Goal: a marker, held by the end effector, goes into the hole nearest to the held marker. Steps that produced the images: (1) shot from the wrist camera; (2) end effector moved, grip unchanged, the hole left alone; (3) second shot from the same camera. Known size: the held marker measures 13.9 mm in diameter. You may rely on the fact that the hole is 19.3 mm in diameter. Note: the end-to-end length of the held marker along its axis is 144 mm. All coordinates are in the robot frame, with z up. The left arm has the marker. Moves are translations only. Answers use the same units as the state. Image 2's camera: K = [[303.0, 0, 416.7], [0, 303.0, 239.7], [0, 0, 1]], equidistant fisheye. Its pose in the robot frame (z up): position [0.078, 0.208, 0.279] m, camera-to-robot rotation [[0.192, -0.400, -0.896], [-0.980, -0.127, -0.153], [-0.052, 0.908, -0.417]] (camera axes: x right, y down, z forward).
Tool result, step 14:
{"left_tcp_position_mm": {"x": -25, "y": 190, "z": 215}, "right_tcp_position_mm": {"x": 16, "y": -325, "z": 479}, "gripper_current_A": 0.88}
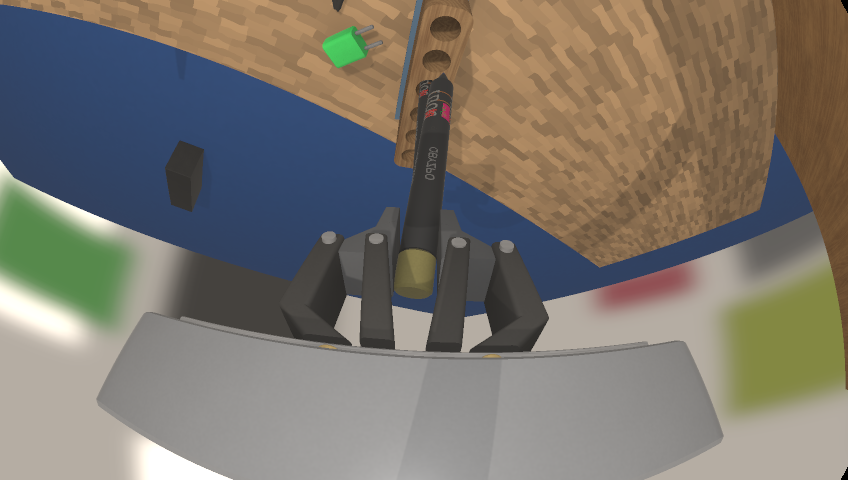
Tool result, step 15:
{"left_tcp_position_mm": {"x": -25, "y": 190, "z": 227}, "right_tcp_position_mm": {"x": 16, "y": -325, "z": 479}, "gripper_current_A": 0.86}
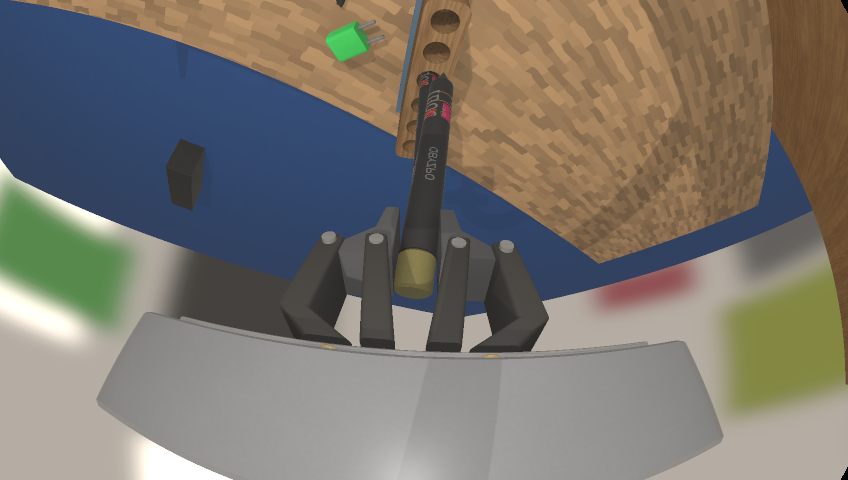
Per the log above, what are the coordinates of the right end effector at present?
{"x": 16, "y": -325, "z": 479}
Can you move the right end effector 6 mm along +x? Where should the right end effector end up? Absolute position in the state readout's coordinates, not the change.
{"x": 22, "y": -325, "z": 479}
